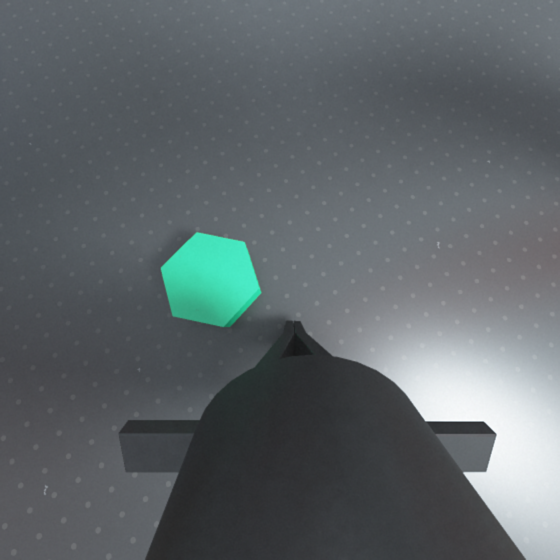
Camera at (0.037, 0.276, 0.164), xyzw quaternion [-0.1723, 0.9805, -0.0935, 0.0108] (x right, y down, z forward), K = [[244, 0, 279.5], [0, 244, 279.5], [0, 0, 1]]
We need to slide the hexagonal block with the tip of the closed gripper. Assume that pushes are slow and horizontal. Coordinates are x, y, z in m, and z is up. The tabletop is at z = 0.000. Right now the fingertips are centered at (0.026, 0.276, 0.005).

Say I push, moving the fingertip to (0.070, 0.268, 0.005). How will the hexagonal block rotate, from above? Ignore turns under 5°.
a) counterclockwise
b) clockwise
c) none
c

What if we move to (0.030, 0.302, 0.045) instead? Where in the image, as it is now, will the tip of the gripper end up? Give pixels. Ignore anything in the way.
(272, 385)
